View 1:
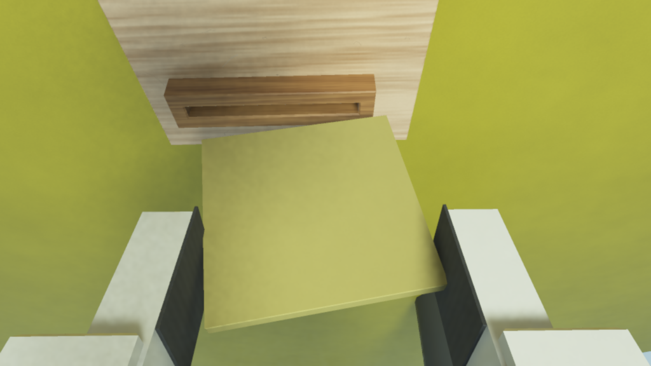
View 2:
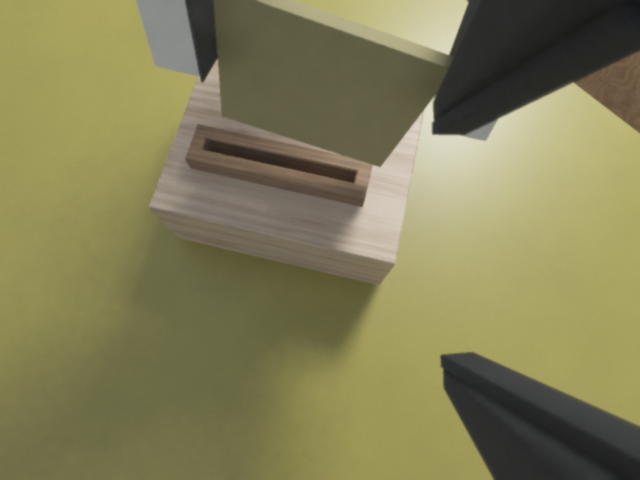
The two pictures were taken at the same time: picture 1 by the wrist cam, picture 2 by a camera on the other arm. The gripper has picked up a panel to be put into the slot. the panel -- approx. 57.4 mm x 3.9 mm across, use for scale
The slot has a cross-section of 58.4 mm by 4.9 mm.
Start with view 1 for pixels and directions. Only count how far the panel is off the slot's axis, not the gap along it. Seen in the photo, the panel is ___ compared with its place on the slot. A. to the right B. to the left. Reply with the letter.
A

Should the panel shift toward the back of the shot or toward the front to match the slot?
Toward the back

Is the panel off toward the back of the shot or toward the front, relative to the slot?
Toward the front

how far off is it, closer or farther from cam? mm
closer, 5.3 mm

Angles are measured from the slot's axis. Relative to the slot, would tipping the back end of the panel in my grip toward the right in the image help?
No

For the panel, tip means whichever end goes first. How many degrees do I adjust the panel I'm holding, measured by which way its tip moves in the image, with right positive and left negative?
9°
